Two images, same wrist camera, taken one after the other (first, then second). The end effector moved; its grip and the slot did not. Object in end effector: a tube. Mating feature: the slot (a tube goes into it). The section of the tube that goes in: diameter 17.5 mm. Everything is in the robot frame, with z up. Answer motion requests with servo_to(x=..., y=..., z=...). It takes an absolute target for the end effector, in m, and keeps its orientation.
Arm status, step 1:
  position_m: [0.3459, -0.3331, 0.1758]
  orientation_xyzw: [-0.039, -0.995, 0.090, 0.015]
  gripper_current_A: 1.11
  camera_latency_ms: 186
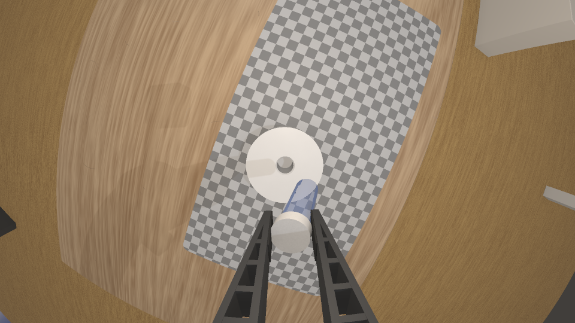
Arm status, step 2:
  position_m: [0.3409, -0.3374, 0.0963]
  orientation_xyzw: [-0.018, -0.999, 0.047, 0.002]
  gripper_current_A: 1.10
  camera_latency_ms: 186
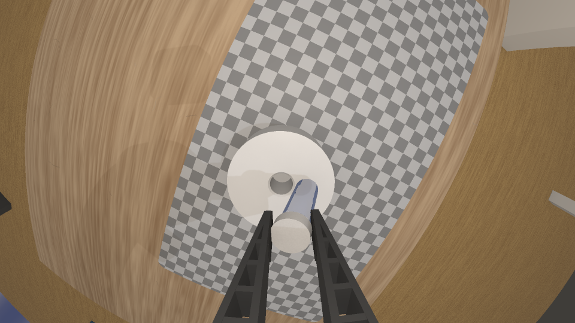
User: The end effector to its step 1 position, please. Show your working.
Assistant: Now at [0.3409, -0.3374, 0.0963]
Move by [0.0050, 0.0043, 0.0795]
x: 0.3409 + 0.0050 = 0.3459
y: -0.3374 + 0.0043 = -0.3331
z: 0.0963 + 0.0795 = 0.1758
Answer: servo_to(x=0.3459, y=-0.3331, z=0.1758)
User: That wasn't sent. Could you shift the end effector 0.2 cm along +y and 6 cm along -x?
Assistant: servo_to(x=0.2809, y=-0.3354, z=0.0963)
